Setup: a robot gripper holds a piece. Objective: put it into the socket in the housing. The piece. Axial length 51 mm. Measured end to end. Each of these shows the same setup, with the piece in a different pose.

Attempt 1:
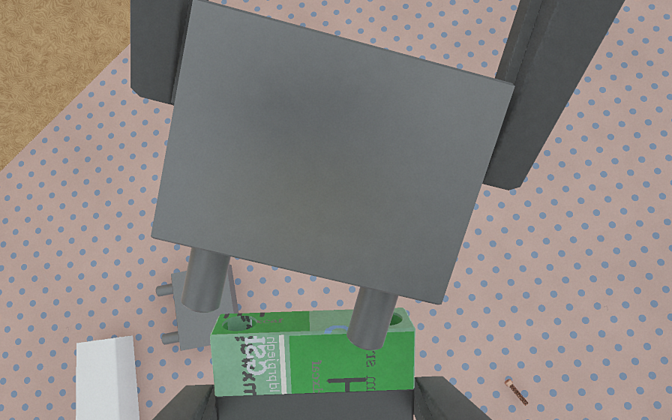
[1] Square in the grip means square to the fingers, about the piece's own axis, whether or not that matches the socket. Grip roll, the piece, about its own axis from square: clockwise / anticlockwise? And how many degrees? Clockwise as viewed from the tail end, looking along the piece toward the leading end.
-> 0.0°

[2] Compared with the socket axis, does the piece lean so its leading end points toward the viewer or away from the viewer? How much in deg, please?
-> 0.9° away

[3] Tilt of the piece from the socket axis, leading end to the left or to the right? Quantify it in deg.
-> 15.9° left

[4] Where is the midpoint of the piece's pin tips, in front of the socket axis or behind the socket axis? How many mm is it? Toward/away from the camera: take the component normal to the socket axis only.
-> 12.3 mm in front

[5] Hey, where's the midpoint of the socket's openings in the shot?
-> [312, 320]

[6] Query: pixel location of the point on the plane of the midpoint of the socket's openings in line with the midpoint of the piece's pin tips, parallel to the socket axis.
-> [284, 349]

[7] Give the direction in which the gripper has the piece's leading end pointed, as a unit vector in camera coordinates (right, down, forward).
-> [-0.24, 0.95, 0.21]

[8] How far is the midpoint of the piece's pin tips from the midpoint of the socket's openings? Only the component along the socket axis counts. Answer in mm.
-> 5.4 mm

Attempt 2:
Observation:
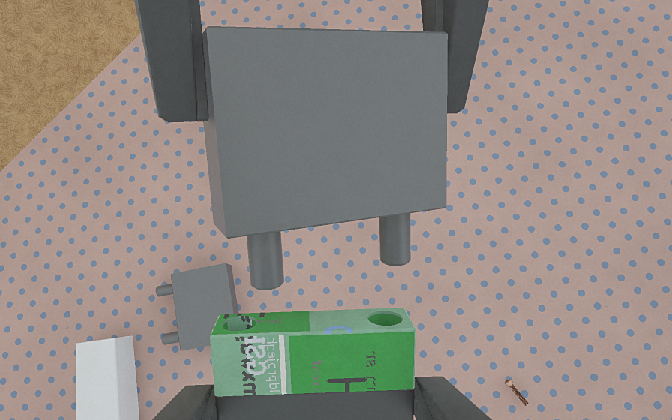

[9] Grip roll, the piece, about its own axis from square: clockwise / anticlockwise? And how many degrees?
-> 0.0°

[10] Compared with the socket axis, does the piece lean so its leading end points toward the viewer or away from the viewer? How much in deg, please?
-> 0.7° toward

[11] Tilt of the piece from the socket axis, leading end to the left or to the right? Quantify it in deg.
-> 1.3° right

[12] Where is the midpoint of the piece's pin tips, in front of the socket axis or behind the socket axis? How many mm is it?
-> 6.3 mm behind

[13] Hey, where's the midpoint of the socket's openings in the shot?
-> [312, 320]

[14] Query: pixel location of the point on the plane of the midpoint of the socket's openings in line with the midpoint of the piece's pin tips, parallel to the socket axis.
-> [335, 308]

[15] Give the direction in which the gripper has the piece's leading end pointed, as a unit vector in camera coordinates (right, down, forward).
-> [0.05, 0.98, 0.20]

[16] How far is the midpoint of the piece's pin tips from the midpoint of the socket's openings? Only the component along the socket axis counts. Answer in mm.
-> 8.7 mm

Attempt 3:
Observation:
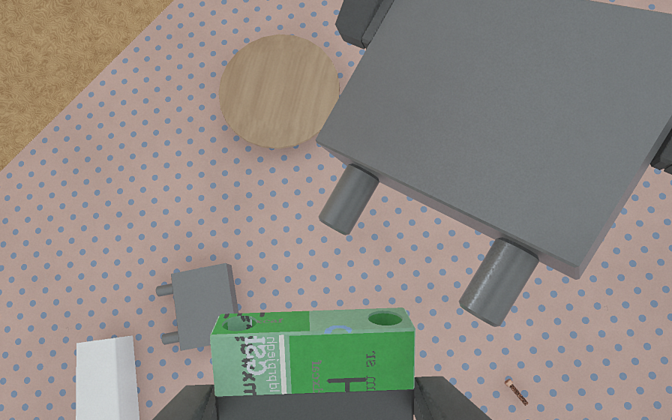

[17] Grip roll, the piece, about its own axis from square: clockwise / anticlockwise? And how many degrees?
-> 12.1° clockwise

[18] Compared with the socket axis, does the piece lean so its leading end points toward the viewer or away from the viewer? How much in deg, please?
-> 11.8° toward

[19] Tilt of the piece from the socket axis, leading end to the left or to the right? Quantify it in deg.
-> 30.6° left

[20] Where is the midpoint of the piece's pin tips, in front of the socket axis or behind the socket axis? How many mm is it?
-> 12.4 mm in front

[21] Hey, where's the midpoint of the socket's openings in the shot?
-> [312, 320]

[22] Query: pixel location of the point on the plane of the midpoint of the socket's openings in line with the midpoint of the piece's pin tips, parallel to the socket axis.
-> [396, 349]

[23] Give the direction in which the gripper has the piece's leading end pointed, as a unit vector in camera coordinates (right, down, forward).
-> [-0.49, 0.87, 0.05]

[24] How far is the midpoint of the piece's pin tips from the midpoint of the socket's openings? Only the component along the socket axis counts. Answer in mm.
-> 16.4 mm
